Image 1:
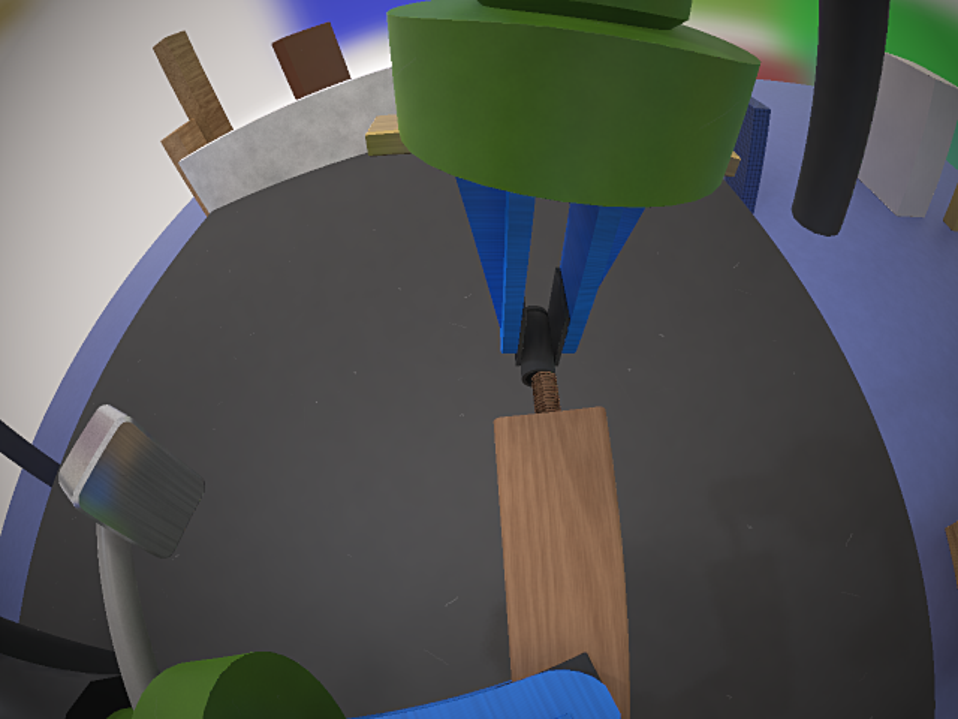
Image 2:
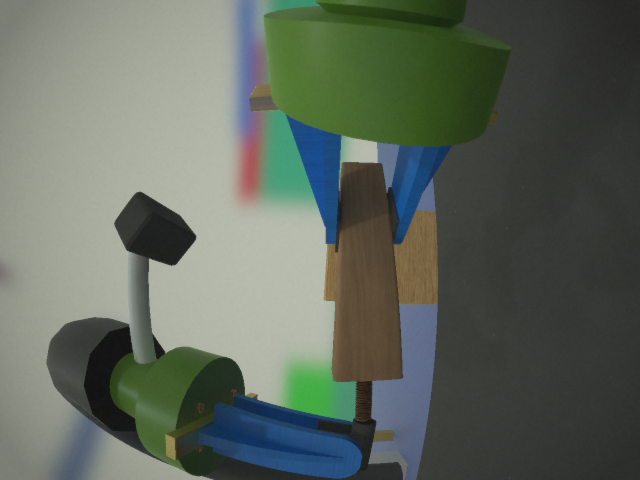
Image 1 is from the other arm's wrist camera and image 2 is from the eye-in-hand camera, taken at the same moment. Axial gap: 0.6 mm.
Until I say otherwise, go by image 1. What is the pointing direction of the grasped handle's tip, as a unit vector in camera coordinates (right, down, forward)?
[0.00, -0.74, 0.67]
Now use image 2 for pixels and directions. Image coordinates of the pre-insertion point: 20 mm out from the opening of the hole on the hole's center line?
(371, 381)
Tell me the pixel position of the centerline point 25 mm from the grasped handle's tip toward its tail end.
(364, 368)
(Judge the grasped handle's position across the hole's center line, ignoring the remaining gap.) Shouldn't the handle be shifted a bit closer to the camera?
Yes
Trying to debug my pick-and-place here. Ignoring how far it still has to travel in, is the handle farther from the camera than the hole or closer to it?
Farther
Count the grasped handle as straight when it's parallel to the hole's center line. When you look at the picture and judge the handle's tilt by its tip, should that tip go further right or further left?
The tip should go further left.
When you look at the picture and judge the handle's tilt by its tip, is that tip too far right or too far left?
The tip is too far right.
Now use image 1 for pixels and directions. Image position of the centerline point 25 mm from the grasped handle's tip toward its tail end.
(551, 448)
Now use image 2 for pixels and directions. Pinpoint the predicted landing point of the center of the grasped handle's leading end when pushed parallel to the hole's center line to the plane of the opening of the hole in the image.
(362, 419)
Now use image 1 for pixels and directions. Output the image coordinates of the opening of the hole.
(538, 378)
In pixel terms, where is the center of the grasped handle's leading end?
(543, 378)
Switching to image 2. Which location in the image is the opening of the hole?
(364, 420)
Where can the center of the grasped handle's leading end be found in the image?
(363, 418)
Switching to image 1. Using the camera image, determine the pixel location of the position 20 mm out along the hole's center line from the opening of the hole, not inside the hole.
(543, 436)
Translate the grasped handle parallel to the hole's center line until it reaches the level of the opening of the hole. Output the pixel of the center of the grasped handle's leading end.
(543, 377)
